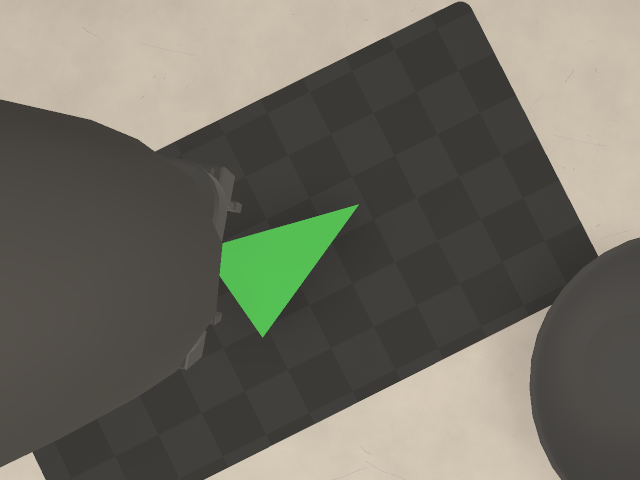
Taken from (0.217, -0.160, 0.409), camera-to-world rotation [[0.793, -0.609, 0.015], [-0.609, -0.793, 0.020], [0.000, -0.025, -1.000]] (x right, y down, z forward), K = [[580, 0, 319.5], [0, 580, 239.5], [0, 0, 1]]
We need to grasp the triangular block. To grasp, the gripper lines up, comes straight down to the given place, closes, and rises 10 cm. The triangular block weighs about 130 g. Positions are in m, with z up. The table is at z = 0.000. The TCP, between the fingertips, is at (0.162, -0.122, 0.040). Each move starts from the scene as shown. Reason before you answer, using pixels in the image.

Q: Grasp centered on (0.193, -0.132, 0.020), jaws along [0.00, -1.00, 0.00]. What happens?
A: Open fingertips: (238, 205) and (295, 281)
Their height above the table: 0.020 m
Way in: a finger hits the triangular block at (307, 275).
Answer: A finger hits the triangular block on the way in.

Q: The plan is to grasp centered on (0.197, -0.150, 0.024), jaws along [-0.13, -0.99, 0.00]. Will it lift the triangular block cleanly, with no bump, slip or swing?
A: Open fingertips: (262, 219) and (310, 302)
Their height above the table: 0.024 m
Way in: clear.
The fingers overlap it by 0.020 m from their tips.
Width at the pads: 0.047 m
Once gripped, the pads press on it about 20° from head-on.
Weight: about 130 g
Center of mass: (277, 263), 0.006 m horizontally from the middle of where it's gripped
The pads can hold that.
Answer: Yes.

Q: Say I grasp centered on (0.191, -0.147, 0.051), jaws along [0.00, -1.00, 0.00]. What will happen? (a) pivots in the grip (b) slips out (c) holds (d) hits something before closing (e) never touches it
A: Open fingertips: (242, 222) and (304, 304)
Their height above the table: 0.051 m
Way in: clear.
Between the pads: nothing. They close 0.007 m short of it.
Answer: e

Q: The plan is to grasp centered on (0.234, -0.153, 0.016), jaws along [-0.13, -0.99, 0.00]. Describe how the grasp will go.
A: Open fingertips: (310, 189) and (357, 271)
Their height above the table: 0.016 m
Way in: clear.
The fingers overlap it by 0.028 m from their tips.
Width at the pads: 0.020 m
Once gripped, the pads press on it about 20° from head-on.
Weight: about 130 g
Center of mass: (277, 263), 0.044 m horizontally from the middle of where it's gripped
The pads can hold that.
Answer: It's held firmly, and lifts cleanly.

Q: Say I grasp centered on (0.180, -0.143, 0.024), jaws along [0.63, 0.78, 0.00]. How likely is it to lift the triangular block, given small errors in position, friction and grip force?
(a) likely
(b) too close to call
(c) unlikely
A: Open fingertips: (258, 316) and (261, 219)
Their height above the table: 0.024 m
Way in: a finger hits the triangular block at (270, 326).
Answer: c
